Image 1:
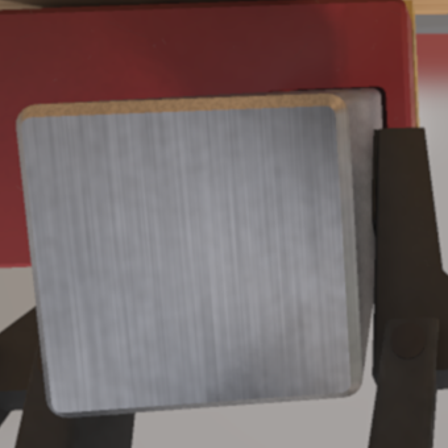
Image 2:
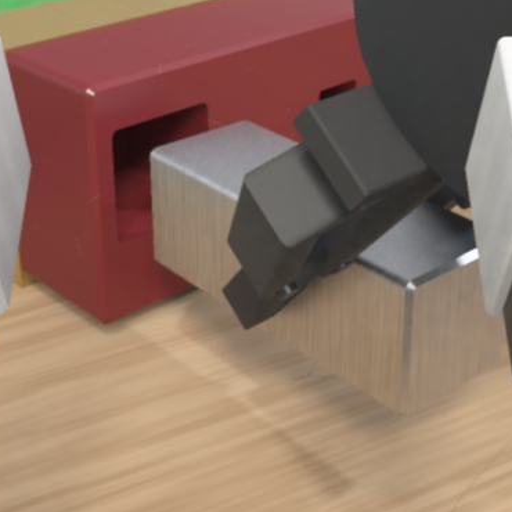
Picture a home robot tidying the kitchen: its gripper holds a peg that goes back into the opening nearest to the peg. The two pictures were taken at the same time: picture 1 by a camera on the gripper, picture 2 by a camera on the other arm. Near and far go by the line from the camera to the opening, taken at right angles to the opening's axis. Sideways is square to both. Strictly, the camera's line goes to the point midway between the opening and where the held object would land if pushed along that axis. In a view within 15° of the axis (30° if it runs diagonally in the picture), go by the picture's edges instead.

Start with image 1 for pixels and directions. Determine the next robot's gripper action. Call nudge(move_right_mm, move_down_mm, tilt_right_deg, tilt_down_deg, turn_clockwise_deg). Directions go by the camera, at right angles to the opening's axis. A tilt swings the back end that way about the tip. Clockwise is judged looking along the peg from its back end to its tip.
nudge(0.0, 0.0, -3, 1, 0)
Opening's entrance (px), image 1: [328, 148]
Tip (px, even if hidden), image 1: [317, 156]
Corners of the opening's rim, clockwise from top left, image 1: [263, 90], [385, 86], [391, 205], [271, 210]
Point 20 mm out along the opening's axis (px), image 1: [314, 158]
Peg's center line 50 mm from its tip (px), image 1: [274, 192]
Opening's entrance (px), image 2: [163, 171]
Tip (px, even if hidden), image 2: [200, 189]
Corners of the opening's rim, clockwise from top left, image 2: [111, 131], [207, 100], [210, 208], [118, 244]
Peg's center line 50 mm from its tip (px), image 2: [331, 259]
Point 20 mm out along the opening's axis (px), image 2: [211, 194]
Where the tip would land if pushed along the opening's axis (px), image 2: [163, 171]
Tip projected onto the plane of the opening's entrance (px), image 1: [328, 148]
